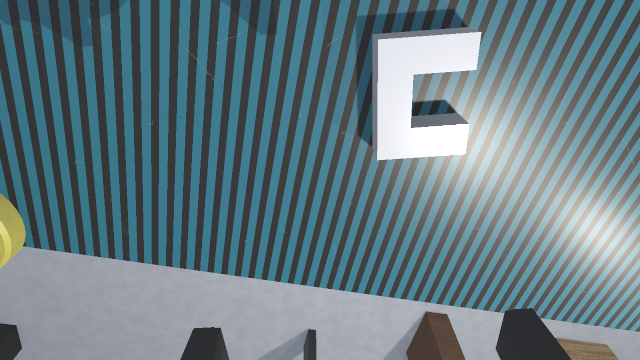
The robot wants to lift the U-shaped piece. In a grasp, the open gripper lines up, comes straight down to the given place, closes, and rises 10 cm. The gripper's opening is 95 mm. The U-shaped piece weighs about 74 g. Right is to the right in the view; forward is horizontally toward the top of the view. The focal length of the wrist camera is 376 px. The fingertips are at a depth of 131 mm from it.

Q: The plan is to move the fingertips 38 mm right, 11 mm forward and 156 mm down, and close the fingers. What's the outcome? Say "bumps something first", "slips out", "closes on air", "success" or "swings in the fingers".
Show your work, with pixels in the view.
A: Open fingertips: (323, 141) and (459, 132)
Their height above the table: 18 mm
Way in: a finger hits the U-shaped piece at (460, 147).
Answer: bumps something first

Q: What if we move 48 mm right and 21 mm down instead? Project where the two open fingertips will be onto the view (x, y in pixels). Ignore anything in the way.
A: (355, 297) and (594, 283)

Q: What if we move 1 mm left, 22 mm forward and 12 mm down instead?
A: (222, 273) and (495, 256)

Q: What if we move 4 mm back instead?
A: (227, 353) and (496, 337)

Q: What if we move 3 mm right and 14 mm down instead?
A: (242, 314) and (491, 299)

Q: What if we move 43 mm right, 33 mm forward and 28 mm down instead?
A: (346, 220) and (601, 205)

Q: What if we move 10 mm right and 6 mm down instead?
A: (256, 330) and (518, 315)
